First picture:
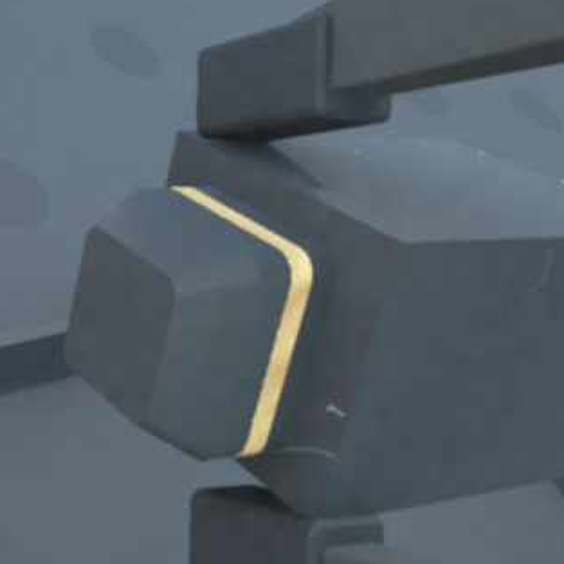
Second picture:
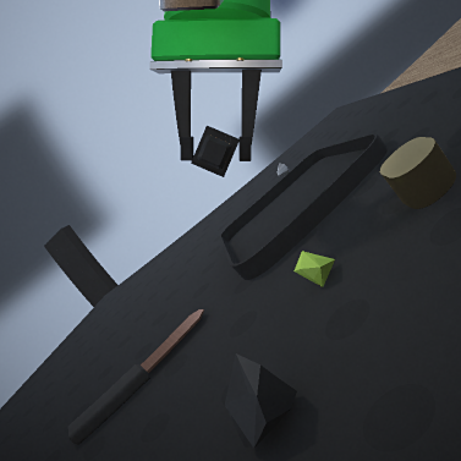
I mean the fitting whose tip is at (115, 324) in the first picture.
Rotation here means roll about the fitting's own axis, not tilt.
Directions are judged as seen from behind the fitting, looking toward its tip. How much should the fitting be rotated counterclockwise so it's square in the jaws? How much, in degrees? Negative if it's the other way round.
-23
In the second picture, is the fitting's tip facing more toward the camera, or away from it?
toward
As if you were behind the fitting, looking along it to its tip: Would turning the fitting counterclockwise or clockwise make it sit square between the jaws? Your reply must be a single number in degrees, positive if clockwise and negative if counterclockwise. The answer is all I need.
23
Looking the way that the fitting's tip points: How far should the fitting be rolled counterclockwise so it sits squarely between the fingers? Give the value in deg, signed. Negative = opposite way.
-23
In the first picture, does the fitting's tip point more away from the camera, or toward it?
toward
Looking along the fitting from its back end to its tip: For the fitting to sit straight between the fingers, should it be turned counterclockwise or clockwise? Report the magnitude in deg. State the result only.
23° clockwise
